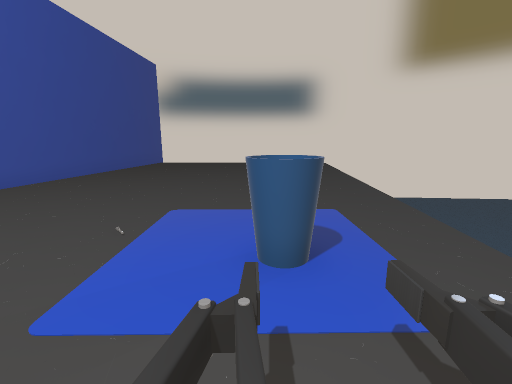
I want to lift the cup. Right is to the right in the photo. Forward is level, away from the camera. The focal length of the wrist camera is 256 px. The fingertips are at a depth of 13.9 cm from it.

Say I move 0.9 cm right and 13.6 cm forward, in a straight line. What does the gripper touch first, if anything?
The cup
